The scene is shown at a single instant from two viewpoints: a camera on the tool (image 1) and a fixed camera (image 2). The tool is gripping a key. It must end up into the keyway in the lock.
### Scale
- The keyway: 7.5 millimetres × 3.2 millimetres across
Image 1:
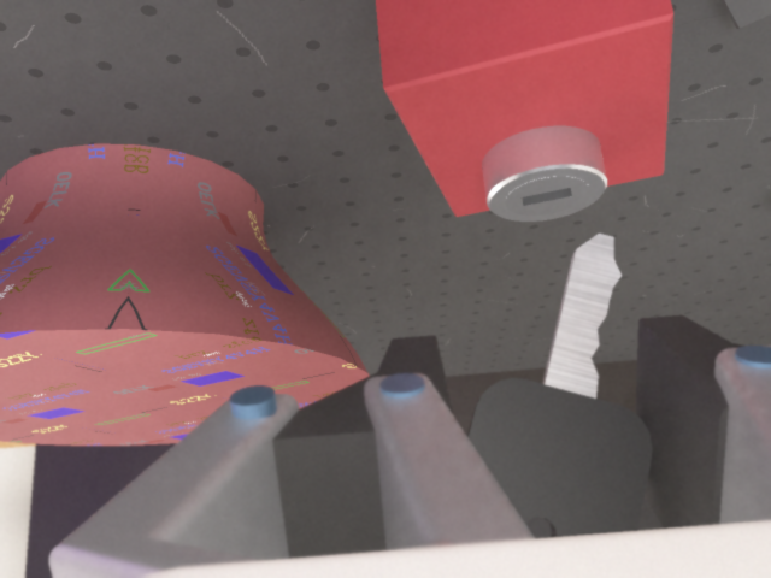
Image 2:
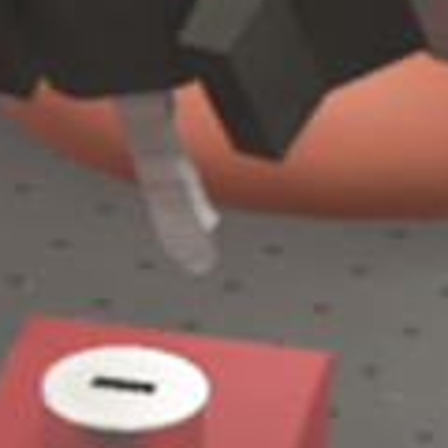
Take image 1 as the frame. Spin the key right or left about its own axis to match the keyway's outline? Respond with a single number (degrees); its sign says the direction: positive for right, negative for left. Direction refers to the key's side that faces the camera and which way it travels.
-16

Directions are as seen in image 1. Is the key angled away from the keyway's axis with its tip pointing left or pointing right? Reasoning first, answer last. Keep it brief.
Tip at [604, 238]
30 mm back along its center line: [555, 453]
If it were straight, that would be at [645, 459]
The difference has a component of 87.9 px left
At about 8.19 px/mm, that's 87.9 / 8.19 = 10.7 mm
Its tail end leans asin(10.7 / 30) = 21° that way, so its tip points right
=> Right

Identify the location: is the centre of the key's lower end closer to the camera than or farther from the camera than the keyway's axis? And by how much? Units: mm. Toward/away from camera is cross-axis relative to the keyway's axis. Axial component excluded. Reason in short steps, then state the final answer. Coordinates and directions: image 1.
Image 1: tip at [604, 238], keyway at [546, 196]
Image 2: tip at [204, 266], keyway at [124, 385]
Let g be the gap along the axis, d the offset away from image 1's camera, and s the offset to the right in image 1
s ≈ 6.9 mm
In image 1 it looks 7.0 mm out along the axis: 0.9 g + 0.43 d - 0.01 s = 7.0
In image 2 it looks 13.4 mm out along the axis: 0.88 g - 0.46 d - 0.1 s = 13.4
Solving: g = 11.7 mm, d = -8.2 mm
=> Closer, 8.2 mm

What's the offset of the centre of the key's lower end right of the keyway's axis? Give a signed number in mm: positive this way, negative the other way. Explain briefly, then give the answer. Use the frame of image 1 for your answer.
Tip at [604, 238], keyway at [546, 196]
Gap along the axis ≈ 11.7 mm
Pushed straight in, it lands at [589, 163]
Its miss has a component of 48.4 px right
Scale that way ≈ 6.97 px/mm
Offset = 48.4 / 6.97 = 6.9 mm
=> 6.9
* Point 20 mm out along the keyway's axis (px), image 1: [566, 319]
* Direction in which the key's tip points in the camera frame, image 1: [0.27, -0.93, 0.23]
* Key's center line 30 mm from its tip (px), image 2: [117, 23]
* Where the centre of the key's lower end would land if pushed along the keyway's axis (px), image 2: [200, 360]
